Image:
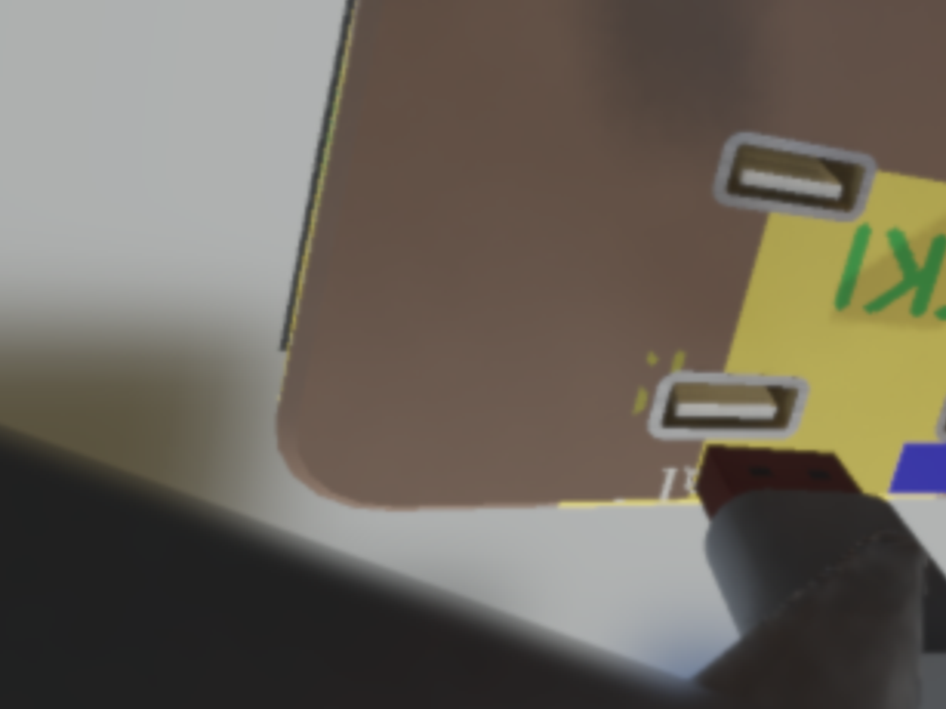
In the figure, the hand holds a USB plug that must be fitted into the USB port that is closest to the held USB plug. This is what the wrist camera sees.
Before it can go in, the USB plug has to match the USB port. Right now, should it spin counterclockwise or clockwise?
counterclockwise

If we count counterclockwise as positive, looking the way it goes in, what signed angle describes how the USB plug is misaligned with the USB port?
-3°

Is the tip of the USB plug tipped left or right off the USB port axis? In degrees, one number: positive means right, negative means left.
-3

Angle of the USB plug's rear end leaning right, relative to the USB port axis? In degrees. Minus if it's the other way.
+3

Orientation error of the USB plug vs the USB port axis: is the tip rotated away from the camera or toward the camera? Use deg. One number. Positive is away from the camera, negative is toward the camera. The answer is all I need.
+7

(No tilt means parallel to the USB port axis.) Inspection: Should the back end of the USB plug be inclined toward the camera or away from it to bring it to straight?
The back end should be inclined 7° away from the camera.

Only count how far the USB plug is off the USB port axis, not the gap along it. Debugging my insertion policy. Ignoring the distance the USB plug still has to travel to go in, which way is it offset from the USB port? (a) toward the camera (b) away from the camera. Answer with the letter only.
a

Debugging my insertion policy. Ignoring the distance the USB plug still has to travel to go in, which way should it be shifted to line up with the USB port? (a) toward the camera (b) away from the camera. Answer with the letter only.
b

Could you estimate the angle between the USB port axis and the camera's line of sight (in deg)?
34°

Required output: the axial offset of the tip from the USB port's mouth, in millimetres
12.9 mm

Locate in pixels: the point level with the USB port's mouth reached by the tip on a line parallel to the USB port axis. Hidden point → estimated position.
(733, 400)

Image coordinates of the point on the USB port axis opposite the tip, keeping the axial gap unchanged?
(764, 476)
